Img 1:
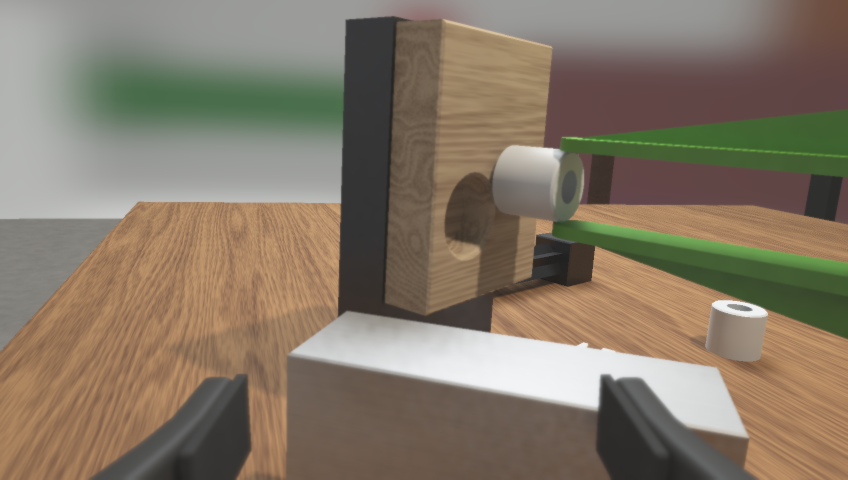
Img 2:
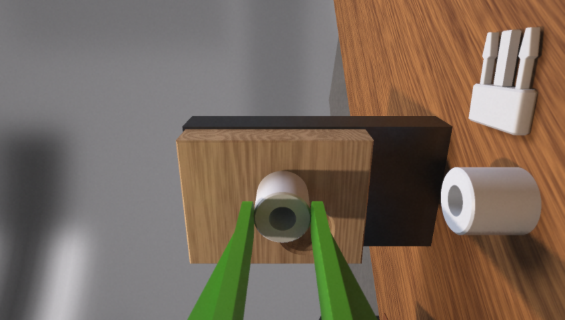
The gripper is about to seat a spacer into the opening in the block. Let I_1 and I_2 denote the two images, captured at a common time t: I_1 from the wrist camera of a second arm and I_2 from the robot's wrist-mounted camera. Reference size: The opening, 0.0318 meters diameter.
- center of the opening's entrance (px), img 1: (471, 216)
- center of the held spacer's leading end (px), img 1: (510, 179)
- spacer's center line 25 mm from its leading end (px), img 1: (565, 186)
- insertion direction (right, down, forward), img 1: [-0.78, -0.16, 0.61]
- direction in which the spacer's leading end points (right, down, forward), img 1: [-0.78, -0.16, 0.61]
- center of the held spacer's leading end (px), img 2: (282, 194)
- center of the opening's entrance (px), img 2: (305, 230)
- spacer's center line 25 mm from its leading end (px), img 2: (282, 217)
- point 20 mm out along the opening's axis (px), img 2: (307, 250)
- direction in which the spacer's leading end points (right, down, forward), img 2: [0.00, -0.36, 0.93]
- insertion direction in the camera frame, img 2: [0.00, -0.36, 0.93]
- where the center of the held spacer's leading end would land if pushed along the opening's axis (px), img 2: (282, 192)
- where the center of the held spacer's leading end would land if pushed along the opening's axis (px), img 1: (506, 179)

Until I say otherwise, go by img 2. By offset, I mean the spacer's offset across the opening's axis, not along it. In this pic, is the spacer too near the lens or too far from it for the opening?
Too near

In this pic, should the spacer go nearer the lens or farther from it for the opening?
Farther

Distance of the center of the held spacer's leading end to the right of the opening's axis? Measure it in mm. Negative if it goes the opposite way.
-11.9

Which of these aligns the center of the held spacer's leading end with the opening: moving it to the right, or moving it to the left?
right

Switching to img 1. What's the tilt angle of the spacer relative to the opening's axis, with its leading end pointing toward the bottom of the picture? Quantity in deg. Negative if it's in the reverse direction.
0
